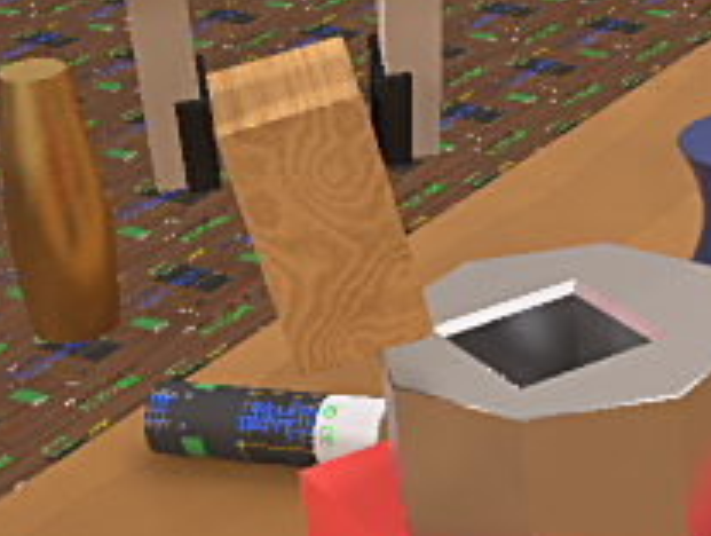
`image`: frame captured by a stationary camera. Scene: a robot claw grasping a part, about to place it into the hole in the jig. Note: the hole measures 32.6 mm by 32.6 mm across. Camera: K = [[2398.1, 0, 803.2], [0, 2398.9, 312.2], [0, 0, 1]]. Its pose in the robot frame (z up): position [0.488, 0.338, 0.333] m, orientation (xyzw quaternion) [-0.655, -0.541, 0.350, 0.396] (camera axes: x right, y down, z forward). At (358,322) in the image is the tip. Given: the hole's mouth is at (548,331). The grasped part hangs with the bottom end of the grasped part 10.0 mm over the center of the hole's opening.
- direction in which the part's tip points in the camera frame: [0.17, 0.82, 0.54]
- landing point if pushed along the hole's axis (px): (363,365)
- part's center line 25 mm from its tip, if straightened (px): (344,210)
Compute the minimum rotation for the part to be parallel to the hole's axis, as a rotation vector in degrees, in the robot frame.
[-9, -6, 0]
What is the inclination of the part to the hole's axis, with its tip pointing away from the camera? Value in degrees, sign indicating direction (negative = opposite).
6
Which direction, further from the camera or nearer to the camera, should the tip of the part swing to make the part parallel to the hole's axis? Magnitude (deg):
6° nearer
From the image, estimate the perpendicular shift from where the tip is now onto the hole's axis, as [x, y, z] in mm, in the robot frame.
[-6.8, 38.7, 0.0]
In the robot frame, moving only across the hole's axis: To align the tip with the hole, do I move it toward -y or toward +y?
+y
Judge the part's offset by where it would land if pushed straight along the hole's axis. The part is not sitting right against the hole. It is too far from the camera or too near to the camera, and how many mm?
Too near to the camera, by 6.6 mm.
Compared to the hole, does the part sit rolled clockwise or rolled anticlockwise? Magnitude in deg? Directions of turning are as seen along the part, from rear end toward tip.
21° clockwise
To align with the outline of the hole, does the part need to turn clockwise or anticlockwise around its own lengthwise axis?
anticlockwise
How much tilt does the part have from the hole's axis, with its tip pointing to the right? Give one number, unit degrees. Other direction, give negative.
9
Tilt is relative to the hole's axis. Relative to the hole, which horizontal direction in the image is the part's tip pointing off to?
Right
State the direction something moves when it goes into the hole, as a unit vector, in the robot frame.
[0.00, 0.00, -1.00]
